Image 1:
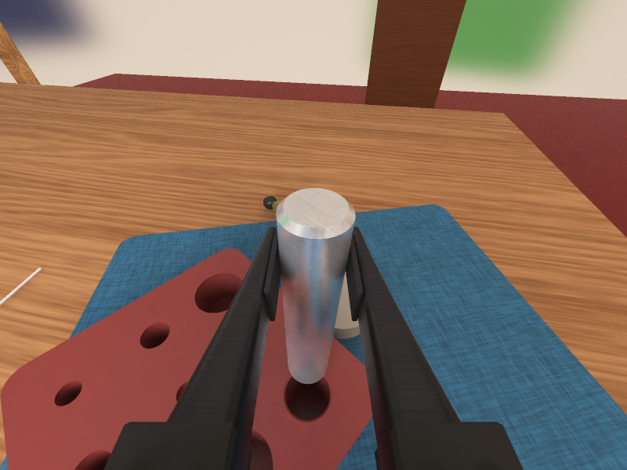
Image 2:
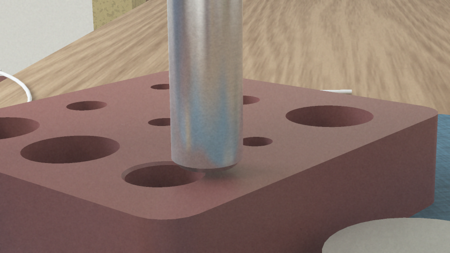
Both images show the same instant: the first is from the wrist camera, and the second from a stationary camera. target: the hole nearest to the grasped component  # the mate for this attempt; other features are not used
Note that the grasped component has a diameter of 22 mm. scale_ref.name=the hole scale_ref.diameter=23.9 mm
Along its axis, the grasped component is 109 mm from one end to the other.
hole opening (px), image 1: x=307, y=392
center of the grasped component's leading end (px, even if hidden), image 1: x=307, y=363
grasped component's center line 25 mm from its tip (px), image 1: x=308, y=343
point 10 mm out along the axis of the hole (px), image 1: x=307, y=386
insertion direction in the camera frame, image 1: [0.00, 0.73, 0.69]
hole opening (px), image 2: x=163, y=173
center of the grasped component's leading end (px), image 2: x=207, y=162
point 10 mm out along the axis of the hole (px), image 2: x=162, y=142
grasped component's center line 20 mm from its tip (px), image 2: x=206, y=99
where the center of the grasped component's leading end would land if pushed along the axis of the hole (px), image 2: x=207, y=171
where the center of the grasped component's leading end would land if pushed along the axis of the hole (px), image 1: x=307, y=365
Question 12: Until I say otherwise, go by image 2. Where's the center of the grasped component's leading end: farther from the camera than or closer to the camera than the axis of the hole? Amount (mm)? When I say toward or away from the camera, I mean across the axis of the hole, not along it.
0 mm
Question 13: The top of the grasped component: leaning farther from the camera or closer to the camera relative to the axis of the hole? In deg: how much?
2 degrees closer
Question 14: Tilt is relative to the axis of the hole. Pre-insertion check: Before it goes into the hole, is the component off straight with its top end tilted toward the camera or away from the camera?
Its top end is tilted 2° toward the camera.
